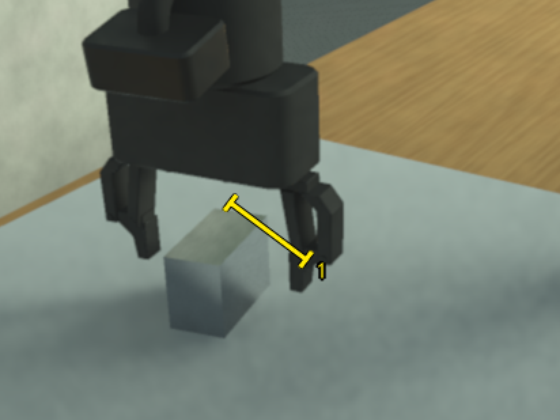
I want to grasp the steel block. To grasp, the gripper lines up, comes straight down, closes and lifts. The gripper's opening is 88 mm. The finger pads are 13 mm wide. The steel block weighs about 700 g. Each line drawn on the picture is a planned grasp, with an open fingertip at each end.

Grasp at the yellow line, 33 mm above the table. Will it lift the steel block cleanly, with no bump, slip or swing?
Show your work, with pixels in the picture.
Open fingertips: (230, 202) and (306, 259)
Way in: clear.
The fingers overlap it by 11 mm from their tips.
They meet a corner or a slope.
That's too steep for friction to hold.
Answer: No
